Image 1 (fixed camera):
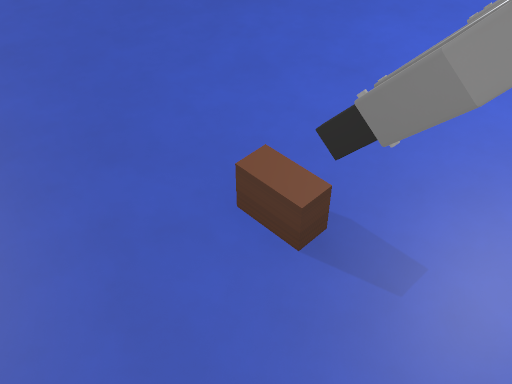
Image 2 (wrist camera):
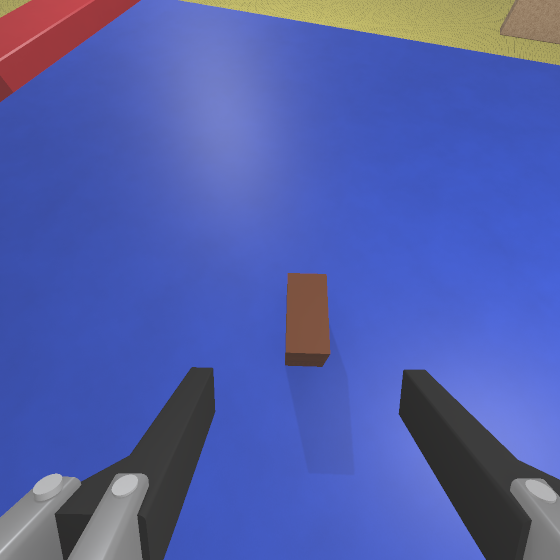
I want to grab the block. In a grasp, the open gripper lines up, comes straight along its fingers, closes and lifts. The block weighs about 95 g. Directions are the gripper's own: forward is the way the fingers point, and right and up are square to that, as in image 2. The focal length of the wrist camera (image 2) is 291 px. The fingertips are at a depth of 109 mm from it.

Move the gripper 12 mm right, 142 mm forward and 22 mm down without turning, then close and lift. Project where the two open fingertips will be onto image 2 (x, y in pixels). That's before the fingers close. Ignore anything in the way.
[266, 318] and [346, 319]

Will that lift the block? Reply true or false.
true

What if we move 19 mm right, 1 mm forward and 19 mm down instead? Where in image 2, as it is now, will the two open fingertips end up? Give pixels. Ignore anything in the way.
[265, 434] and [444, 436]

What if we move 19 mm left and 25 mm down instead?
[168, 447] and [345, 450]
